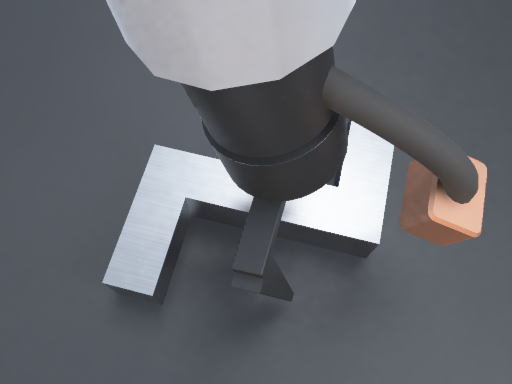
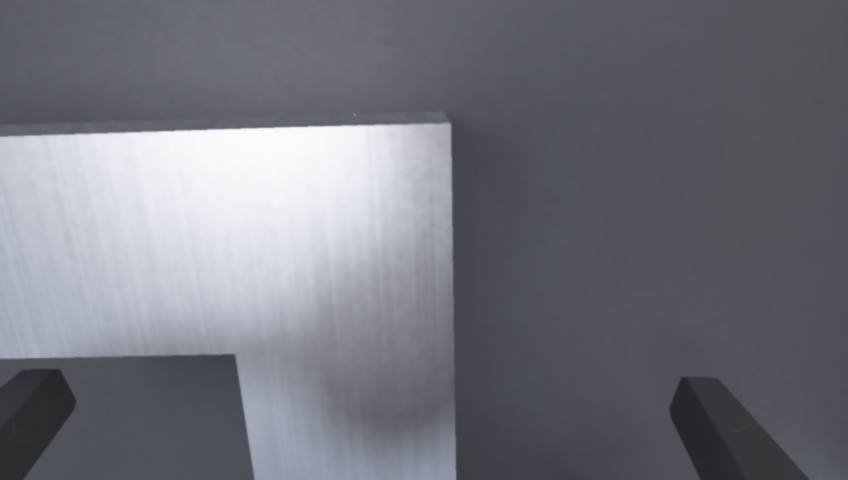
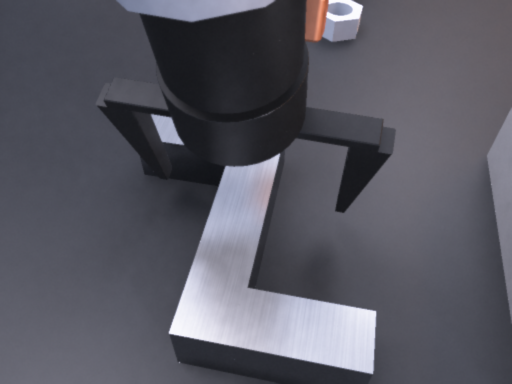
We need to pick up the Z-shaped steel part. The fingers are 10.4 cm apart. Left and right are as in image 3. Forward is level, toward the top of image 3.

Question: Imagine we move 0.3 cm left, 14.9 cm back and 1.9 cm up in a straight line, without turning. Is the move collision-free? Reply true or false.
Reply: false
